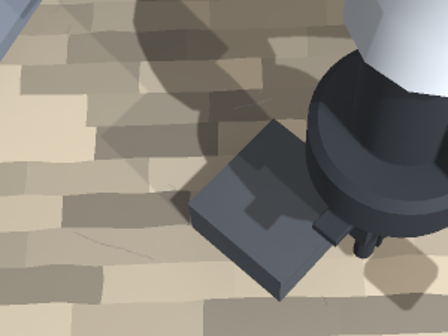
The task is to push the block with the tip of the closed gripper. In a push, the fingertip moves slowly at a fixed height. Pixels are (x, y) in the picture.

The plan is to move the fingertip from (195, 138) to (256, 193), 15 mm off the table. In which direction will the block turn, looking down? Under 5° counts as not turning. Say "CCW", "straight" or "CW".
straight
